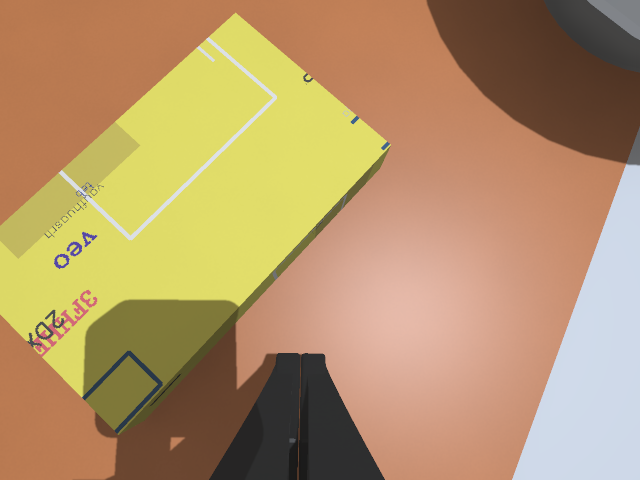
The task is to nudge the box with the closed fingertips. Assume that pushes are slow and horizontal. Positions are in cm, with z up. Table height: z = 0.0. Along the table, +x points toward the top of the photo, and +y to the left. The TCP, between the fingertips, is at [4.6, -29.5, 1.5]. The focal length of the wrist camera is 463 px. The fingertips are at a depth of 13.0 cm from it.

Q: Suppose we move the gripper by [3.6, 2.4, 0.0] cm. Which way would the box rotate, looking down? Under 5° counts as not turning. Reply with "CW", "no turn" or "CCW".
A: no turn
